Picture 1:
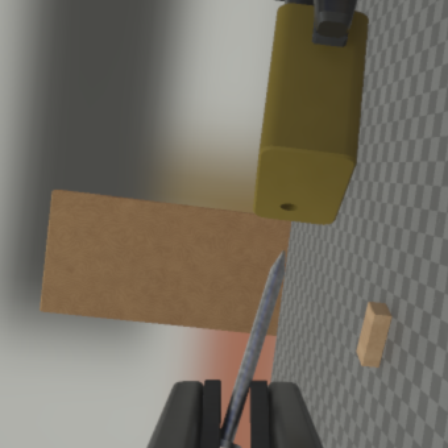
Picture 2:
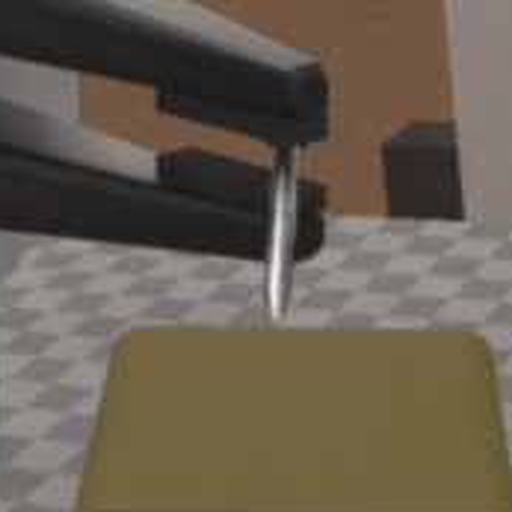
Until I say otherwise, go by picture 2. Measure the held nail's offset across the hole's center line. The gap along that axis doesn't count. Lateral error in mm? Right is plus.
-9 mm

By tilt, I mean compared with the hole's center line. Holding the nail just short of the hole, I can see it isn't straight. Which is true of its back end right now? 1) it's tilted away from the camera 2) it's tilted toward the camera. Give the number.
2
